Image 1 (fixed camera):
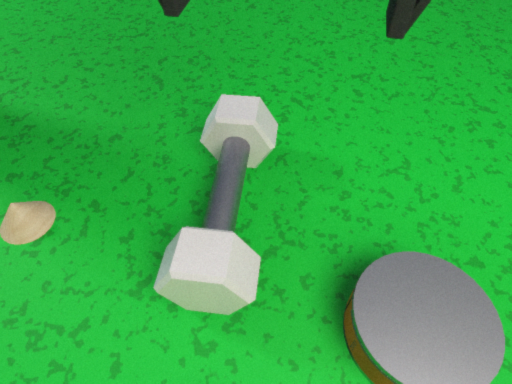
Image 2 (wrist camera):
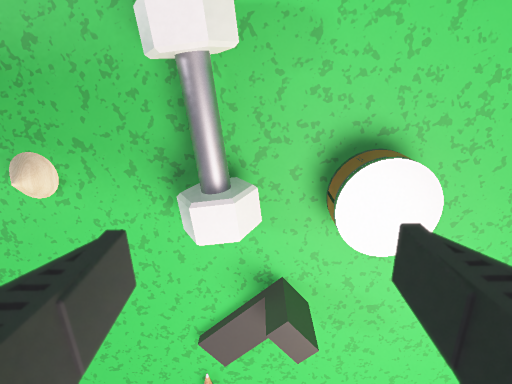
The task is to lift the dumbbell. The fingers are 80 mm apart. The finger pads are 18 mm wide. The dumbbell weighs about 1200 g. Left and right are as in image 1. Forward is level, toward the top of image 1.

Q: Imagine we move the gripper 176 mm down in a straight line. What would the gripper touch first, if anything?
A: The dumbbell
